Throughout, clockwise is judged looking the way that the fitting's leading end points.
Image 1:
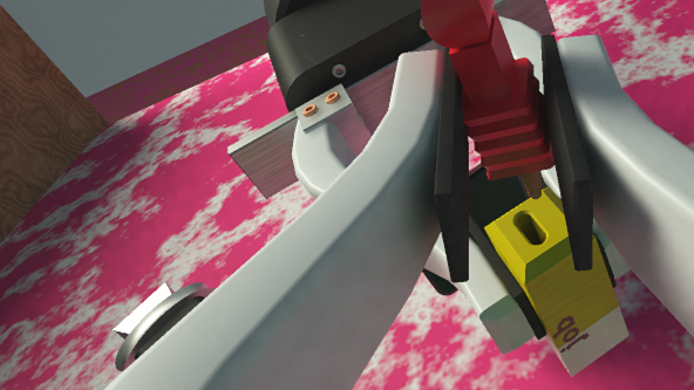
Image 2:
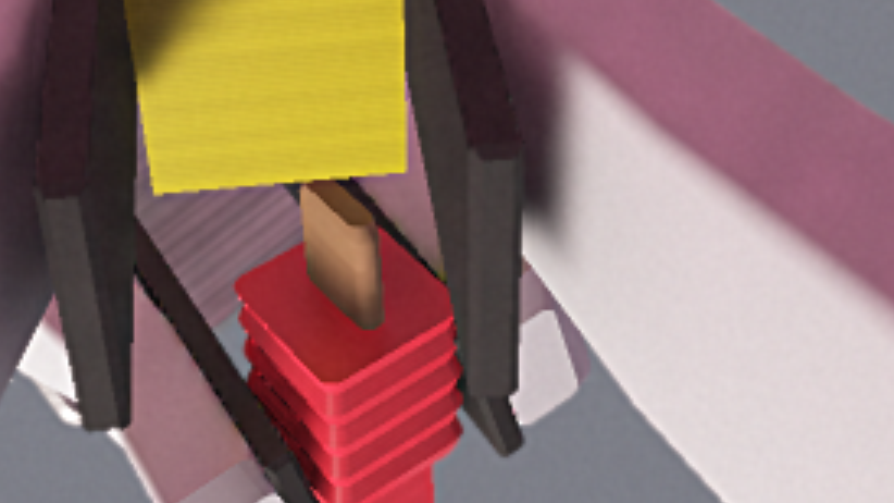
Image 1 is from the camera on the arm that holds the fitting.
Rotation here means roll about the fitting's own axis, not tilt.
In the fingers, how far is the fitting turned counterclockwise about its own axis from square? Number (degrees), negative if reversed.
-6.9
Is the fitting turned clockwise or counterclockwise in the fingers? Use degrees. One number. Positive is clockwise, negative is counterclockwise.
6.9
